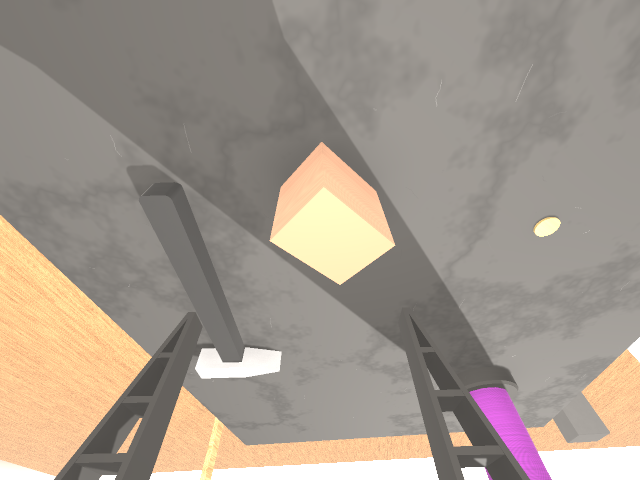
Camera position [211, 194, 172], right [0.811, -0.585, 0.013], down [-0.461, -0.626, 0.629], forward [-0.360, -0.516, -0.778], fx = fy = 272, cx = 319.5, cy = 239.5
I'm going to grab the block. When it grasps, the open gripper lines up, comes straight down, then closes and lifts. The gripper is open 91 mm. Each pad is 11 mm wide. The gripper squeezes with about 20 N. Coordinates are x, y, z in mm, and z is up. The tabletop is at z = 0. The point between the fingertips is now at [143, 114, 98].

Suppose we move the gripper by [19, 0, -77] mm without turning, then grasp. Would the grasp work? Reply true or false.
true

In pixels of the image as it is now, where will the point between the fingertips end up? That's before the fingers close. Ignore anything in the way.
[328, 205]

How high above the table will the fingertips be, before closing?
20 mm

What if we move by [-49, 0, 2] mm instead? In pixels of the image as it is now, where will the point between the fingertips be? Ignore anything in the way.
[224, 355]

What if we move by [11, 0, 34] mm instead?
[320, 391]

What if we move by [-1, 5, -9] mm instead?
[292, 296]

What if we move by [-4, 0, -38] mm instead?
[296, 263]

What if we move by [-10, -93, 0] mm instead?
[378, 392]

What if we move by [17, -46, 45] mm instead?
[401, 456]

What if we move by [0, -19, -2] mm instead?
[324, 332]
